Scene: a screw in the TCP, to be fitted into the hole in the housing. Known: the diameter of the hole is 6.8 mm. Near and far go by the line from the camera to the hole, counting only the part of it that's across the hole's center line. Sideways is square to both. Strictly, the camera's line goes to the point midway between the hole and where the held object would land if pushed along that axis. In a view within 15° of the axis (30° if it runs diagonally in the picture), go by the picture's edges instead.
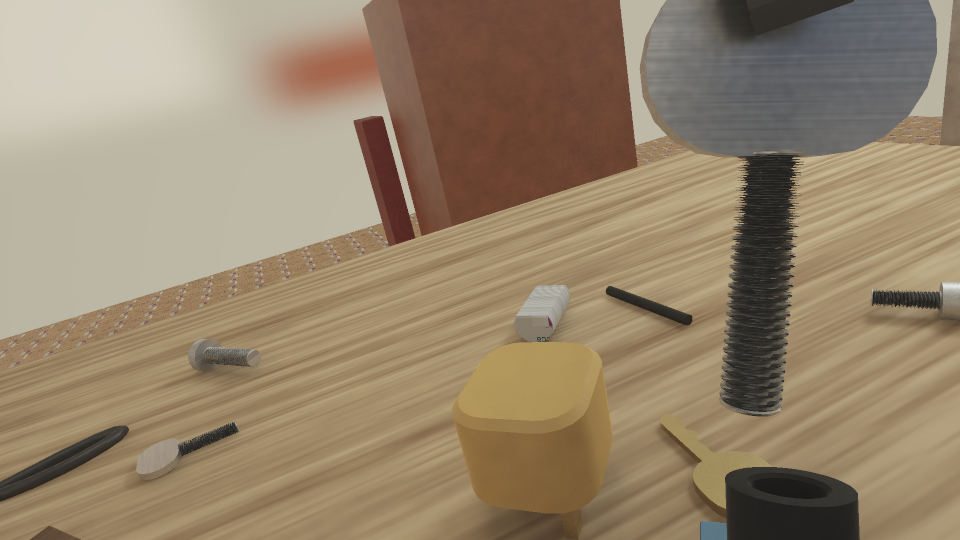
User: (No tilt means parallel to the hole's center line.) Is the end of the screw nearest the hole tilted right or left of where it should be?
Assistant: left
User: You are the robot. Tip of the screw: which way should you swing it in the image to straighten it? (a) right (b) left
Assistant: a
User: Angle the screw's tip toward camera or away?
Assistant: toward
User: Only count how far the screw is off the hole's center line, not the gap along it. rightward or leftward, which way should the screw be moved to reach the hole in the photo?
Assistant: rightward
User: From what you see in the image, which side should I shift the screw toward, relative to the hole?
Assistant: The right
